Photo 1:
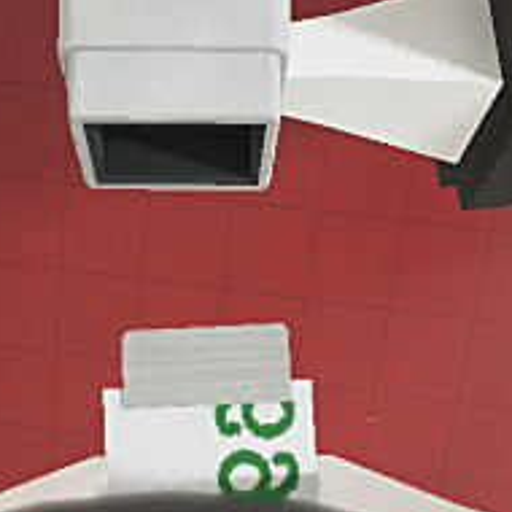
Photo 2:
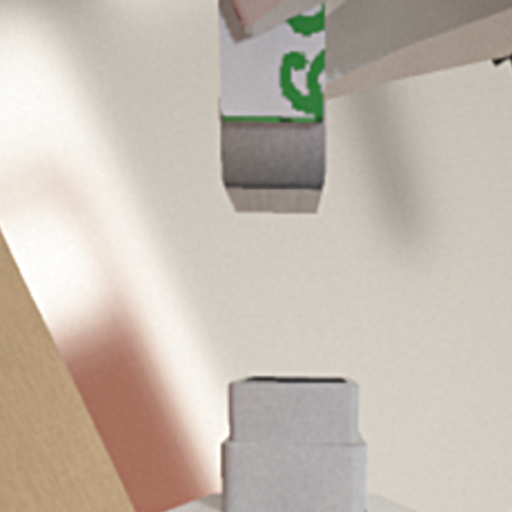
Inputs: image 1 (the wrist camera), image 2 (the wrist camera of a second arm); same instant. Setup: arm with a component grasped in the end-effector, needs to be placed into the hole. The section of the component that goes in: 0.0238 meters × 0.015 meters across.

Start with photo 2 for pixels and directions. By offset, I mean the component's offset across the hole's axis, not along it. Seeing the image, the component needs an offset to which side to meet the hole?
The right

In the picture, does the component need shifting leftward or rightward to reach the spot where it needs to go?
It needs shifting rightward.

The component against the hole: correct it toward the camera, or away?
away

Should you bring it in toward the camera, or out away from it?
Out away from it

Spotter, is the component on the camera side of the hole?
Yes

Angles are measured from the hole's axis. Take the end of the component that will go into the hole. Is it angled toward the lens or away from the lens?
Away from the lens

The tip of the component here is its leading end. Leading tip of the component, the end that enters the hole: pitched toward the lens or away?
Away

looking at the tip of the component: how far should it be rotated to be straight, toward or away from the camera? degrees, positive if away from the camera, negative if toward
-2°
